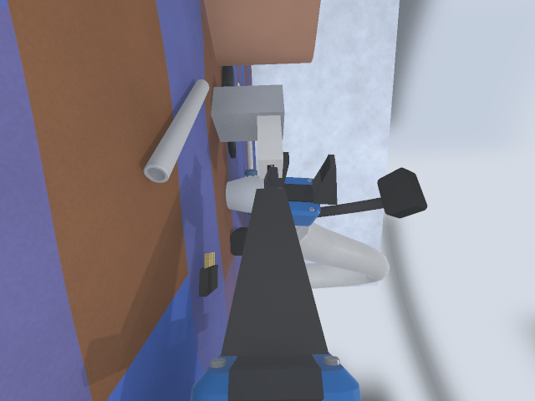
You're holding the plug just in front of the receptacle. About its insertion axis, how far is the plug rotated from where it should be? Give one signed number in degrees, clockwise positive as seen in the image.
+16°
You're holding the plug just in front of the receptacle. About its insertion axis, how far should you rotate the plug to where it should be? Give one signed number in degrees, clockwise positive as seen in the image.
-16°
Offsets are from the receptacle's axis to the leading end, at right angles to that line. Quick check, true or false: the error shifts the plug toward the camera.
True
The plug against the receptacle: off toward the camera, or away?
toward the camera
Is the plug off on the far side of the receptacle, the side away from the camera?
No
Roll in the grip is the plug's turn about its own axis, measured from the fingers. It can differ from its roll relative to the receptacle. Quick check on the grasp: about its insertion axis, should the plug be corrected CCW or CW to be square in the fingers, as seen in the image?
CCW
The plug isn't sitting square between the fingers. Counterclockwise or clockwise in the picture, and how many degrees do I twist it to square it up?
Counterclockwise, 16°
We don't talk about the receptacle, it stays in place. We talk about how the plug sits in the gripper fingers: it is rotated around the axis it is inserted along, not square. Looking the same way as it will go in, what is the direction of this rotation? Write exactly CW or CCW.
CW
